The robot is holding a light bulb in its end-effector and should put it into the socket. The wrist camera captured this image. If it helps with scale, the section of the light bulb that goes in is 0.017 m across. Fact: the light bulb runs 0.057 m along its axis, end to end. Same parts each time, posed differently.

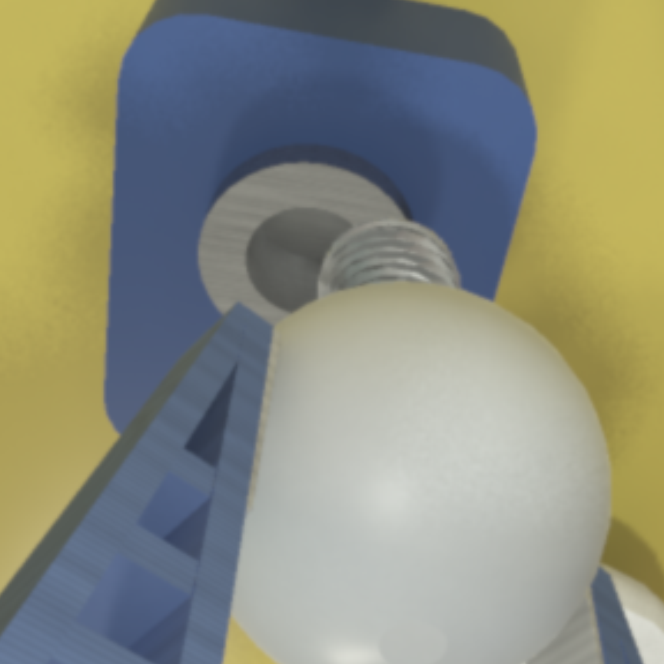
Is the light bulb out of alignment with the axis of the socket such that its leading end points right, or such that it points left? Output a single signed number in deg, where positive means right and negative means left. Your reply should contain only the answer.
-2

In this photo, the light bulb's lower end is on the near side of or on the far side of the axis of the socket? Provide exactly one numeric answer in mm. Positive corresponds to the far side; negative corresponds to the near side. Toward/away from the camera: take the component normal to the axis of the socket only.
-12.5
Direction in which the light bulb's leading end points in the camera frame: [-0.05, -0.55, 0.83]

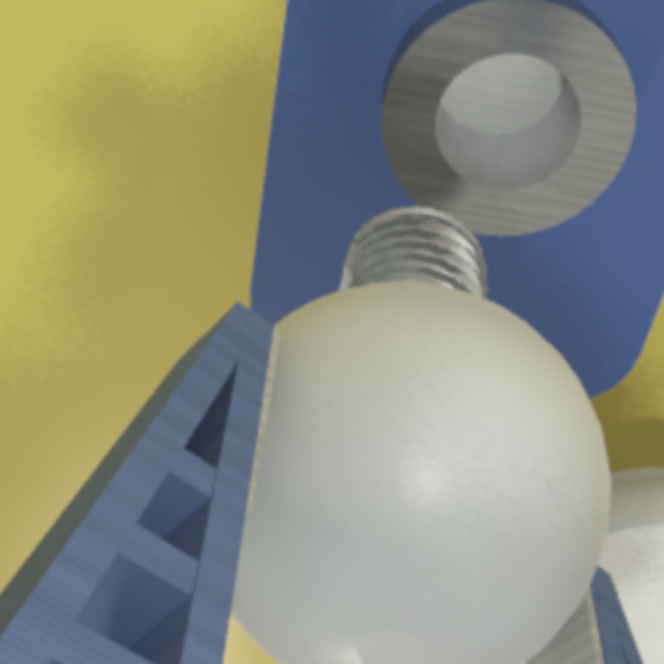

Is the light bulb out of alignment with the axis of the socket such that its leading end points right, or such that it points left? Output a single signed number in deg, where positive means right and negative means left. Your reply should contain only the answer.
2

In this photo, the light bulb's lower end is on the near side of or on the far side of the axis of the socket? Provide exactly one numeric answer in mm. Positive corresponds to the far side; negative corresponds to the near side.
10.6
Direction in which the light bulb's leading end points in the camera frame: [0.04, -0.59, 0.81]

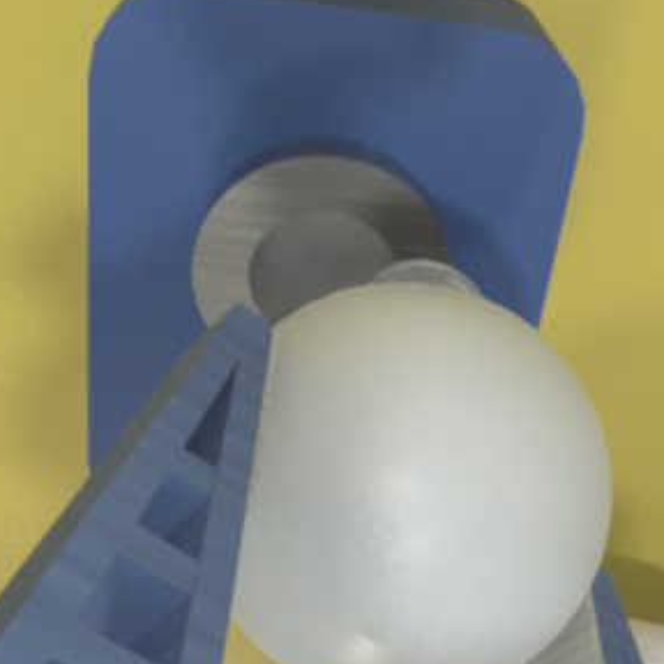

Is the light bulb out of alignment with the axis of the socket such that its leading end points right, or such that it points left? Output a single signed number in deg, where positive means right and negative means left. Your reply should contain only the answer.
6

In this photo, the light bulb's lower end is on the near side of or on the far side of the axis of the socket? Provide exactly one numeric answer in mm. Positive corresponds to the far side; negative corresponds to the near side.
5.7
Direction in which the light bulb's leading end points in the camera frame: [0.06, -0.42, 0.91]

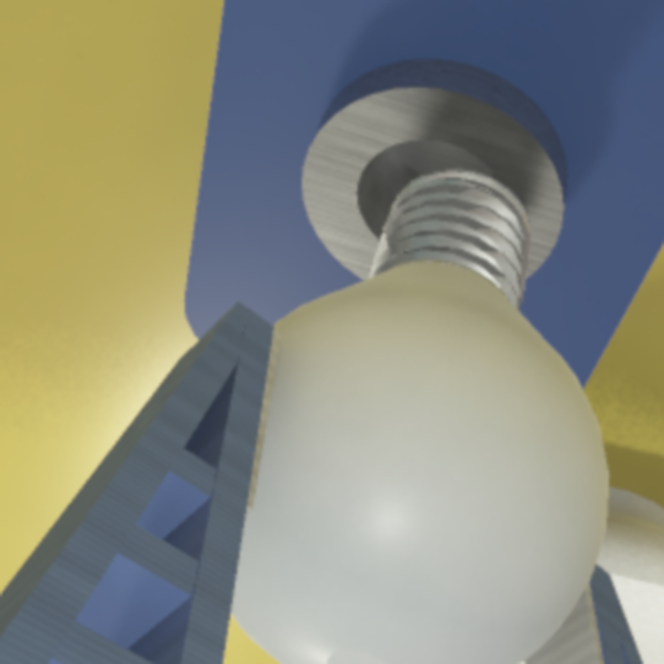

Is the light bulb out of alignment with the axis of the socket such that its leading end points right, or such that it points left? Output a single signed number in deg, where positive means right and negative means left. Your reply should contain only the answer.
0

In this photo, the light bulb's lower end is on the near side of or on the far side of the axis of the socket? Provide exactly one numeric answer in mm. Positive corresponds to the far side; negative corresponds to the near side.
-0.9
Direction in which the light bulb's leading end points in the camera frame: [0.17, -0.69, 0.70]

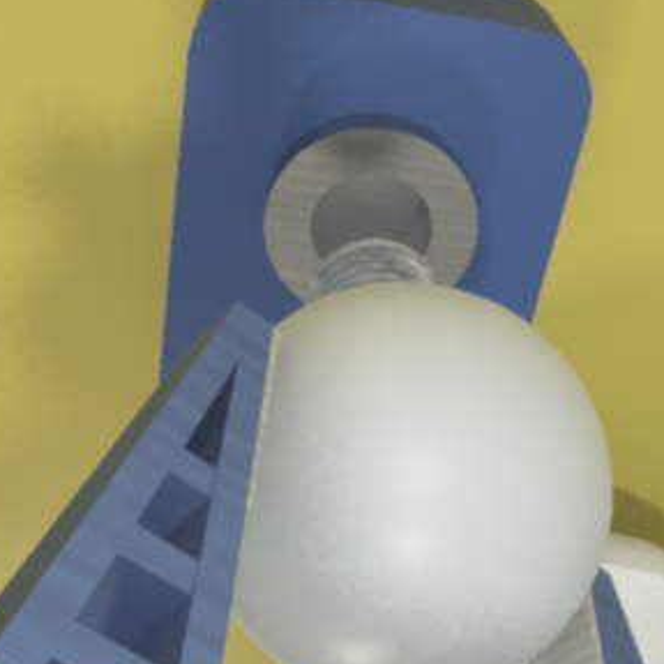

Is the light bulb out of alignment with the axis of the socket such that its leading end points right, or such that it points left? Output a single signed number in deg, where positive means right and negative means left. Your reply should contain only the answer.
-2

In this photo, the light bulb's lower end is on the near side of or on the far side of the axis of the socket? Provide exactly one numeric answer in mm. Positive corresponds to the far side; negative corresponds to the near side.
-4.8
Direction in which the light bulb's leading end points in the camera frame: [-0.10, -0.49, 0.87]

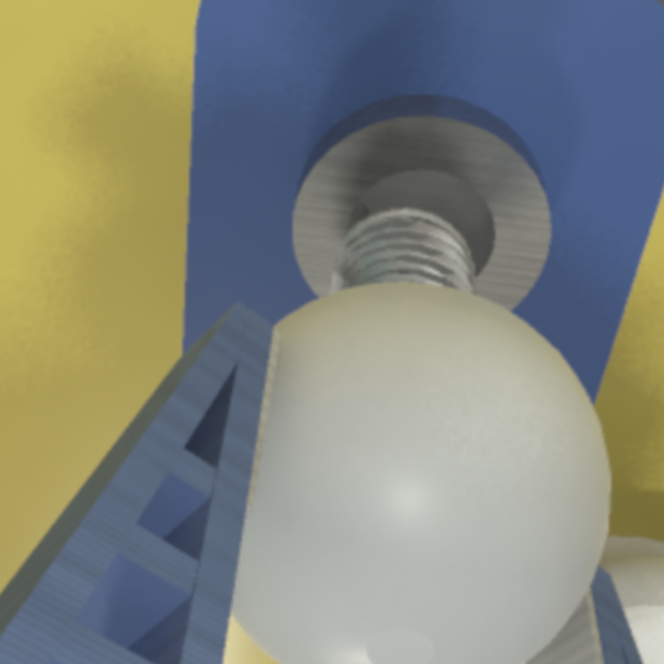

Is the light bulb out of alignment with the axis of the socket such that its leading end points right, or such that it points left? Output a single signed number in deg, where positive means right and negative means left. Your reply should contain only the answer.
0

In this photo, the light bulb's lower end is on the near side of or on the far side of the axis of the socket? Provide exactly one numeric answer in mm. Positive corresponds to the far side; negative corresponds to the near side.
1.9
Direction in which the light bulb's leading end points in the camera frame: [0.00, -0.58, 0.81]

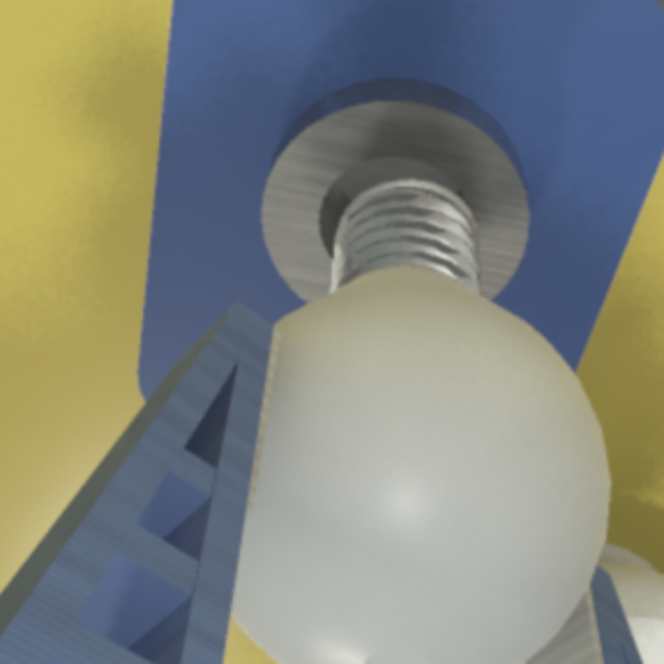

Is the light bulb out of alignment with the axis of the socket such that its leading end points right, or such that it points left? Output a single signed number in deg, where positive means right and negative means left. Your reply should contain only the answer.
-1

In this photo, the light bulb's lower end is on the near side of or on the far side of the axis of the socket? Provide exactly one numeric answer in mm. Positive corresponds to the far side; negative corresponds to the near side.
0.7
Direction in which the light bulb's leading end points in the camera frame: [0.01, -0.67, 0.74]
